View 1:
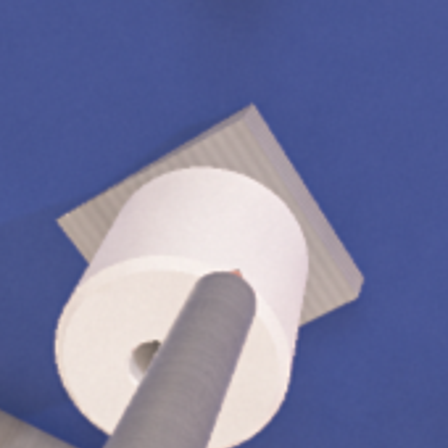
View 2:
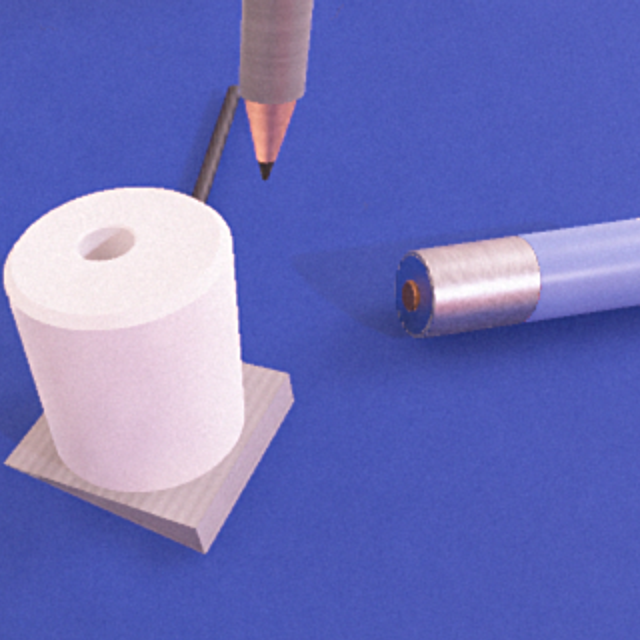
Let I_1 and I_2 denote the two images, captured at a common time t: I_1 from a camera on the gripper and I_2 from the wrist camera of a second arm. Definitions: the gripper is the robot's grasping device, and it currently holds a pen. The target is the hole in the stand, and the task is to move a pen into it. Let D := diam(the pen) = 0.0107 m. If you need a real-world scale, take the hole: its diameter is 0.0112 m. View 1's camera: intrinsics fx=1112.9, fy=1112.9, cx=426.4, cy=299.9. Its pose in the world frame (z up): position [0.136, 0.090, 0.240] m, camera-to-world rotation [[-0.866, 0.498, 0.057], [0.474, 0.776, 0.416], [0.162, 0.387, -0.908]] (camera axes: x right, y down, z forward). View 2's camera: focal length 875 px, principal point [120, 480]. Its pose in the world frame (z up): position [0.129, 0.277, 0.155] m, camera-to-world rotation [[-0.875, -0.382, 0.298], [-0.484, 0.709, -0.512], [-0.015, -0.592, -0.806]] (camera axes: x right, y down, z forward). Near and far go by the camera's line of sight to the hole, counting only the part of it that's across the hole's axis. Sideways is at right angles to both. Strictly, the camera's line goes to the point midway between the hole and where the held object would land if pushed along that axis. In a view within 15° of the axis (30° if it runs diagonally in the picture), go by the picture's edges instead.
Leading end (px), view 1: [237, 272]
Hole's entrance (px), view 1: [158, 367]
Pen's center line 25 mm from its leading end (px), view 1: [212, 326]
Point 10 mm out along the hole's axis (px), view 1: [147, 396]
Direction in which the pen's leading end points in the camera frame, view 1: [-0.01, -0.34, 0.94]
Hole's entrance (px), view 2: [105, 241]
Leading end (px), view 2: [265, 179]
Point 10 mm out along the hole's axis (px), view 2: [96, 194]
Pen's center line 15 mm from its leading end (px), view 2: [271, 91]
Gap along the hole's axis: 9 mm
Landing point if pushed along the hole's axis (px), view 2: [266, 225]
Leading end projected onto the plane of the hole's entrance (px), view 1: [244, 248]
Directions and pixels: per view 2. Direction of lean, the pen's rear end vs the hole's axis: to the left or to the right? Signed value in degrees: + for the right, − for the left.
+6
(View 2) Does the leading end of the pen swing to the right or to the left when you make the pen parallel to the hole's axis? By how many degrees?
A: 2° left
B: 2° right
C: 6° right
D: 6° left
C
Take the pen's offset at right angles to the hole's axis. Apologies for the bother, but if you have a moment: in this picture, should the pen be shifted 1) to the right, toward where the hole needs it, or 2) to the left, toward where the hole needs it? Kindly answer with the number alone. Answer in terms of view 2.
2
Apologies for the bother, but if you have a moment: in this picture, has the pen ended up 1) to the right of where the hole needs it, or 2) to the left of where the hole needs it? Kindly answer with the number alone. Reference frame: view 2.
1
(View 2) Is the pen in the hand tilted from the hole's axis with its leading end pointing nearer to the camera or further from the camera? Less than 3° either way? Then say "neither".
Nearer
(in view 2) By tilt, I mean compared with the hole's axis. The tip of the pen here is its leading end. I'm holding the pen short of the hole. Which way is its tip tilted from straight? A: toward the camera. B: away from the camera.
A
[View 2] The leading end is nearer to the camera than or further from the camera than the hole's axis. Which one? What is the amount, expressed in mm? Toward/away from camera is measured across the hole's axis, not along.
3 mm nearer
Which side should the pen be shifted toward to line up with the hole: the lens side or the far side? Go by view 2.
the far side
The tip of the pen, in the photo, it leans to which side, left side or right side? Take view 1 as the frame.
right
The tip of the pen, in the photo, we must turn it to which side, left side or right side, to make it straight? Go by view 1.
left
